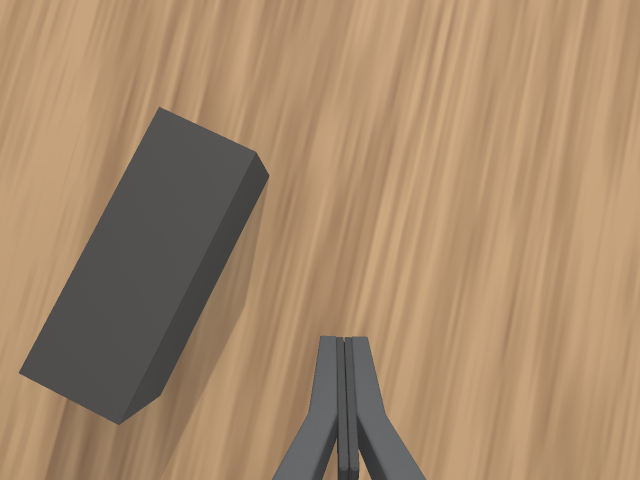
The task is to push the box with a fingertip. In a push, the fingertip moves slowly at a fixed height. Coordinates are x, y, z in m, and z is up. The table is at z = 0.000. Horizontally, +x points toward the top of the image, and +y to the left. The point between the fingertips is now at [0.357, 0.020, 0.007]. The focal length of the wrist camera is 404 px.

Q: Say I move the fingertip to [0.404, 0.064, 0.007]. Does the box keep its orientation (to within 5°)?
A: No.

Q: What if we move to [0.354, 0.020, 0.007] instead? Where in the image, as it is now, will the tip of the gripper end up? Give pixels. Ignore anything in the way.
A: [343, 361]
